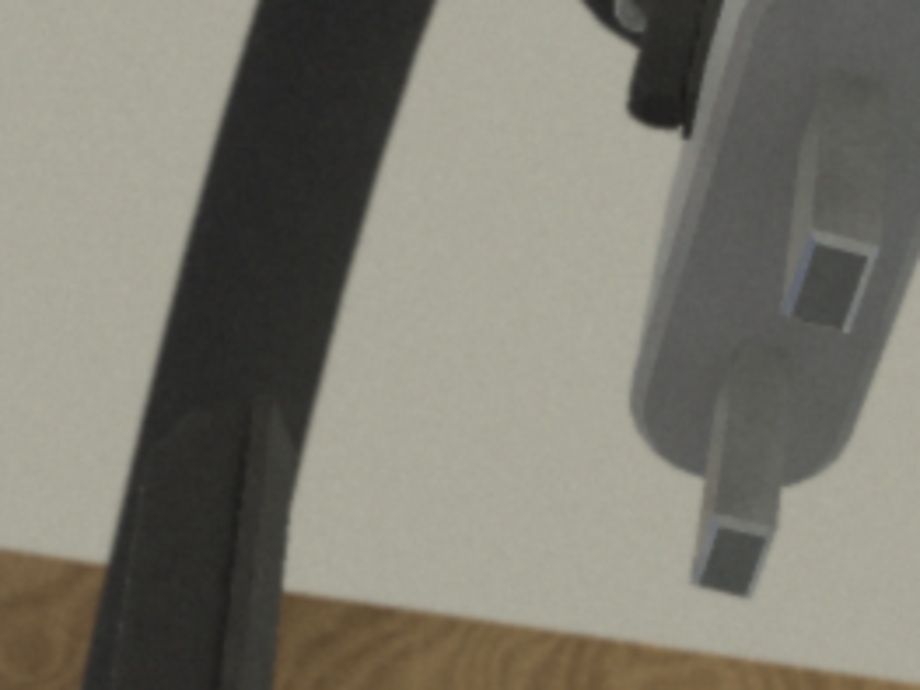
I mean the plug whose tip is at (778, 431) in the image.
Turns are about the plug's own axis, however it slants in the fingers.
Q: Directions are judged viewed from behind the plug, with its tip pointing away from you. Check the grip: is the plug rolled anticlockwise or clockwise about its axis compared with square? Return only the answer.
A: Anticlockwise
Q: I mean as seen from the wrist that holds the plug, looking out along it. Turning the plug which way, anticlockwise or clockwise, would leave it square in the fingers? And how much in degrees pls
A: Clockwise, 7 degrees
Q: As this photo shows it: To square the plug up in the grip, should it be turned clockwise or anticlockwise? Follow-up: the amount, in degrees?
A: Anticlockwise, 7 degrees
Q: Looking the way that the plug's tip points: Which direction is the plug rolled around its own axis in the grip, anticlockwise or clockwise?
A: Anticlockwise
